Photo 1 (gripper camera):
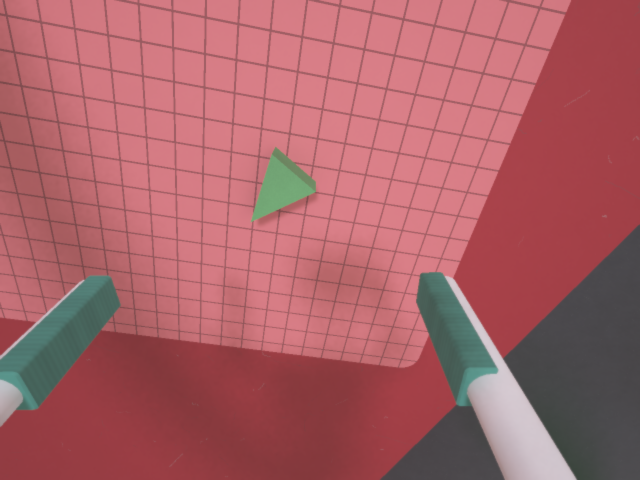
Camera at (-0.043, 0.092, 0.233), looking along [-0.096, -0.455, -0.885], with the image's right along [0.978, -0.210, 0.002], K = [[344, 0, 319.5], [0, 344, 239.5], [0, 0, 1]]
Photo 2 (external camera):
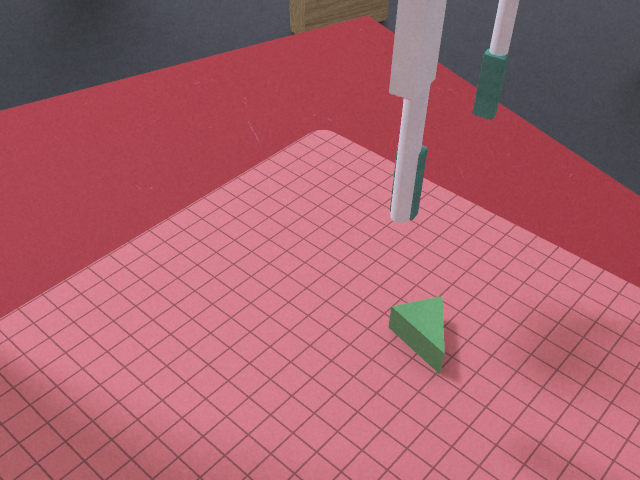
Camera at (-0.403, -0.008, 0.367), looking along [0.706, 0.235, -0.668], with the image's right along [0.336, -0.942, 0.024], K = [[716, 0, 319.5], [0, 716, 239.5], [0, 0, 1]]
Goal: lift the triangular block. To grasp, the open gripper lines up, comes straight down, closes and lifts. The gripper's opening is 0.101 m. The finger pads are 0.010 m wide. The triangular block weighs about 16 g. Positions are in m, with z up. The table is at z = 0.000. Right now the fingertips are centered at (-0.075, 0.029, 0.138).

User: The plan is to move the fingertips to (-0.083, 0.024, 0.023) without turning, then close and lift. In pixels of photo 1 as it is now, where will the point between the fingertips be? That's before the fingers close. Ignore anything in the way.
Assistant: (281, 190)

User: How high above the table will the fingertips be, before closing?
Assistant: 0.023 m

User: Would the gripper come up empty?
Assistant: Yes.
